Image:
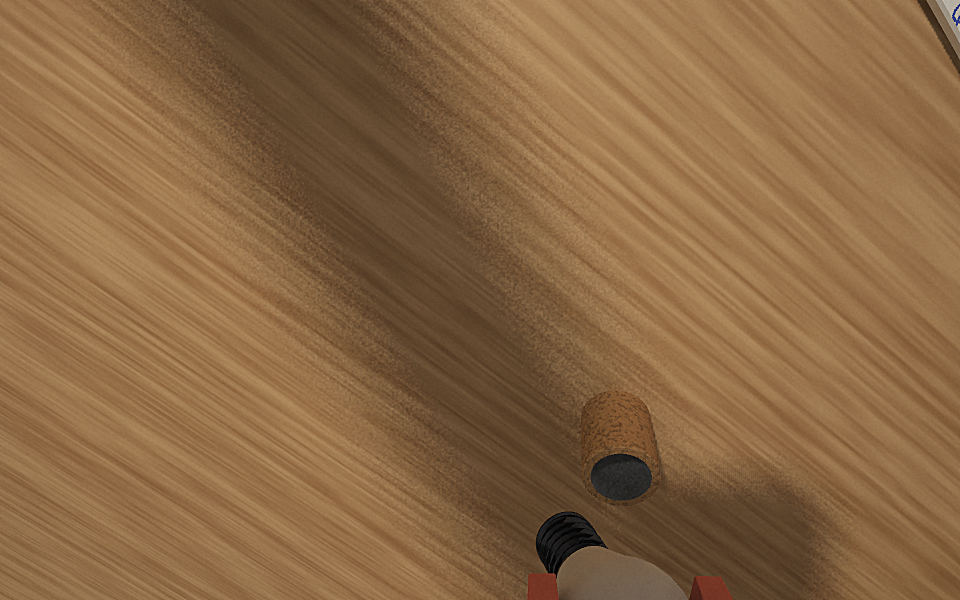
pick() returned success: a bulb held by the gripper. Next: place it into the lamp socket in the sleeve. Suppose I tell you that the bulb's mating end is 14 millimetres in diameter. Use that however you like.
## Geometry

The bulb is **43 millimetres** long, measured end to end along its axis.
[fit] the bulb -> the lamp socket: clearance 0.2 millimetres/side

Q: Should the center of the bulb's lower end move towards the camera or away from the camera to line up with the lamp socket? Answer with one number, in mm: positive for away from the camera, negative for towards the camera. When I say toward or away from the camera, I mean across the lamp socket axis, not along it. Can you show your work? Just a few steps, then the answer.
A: Leading end at [562, 537], lamp socket at [620, 477]
Gap along the axis ≈ 13.0 mm
Pushed straight in, it lands at [563, 496]
Its miss has a component of 20.1 px away from the camera
Scale that way ≈ 3.18 px/mm
Offset = 20.1 / 3.18 = 6.3 mm
So: -6.3
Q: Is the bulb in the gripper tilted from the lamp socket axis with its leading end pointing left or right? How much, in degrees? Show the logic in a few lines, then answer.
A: Leading end at [562, 537]
10 mm back along its center line: [580, 564]
If it were straight, that would be at [561, 573]
The difference has a component of 18.8 px right
At about 4.74 px/mm, that's 18.8 / 4.74 = 4.0 mm
Its rear end leans asin(4.0 / 10) = 24° that way, so its leading end points left
So: left, 24 degrees
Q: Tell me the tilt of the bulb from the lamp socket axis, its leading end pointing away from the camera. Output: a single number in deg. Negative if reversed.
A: 11
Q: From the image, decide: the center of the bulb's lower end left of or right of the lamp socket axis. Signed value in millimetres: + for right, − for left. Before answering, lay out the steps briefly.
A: Leading end at [562, 537], lamp socket at [620, 477]
Gap along the axis ≈ 13.0 mm
Pushed straight in, it lands at [563, 496]
Its miss has a component of 57.9 px left
Scale that way ≈ 4.16 px/mm
Offset = 57.9 / 4.16 = 13.9 mm
So: -13.9
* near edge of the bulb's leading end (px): [559, 511]
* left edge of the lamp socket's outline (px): [590, 477]
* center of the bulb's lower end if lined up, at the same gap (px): [624, 518]
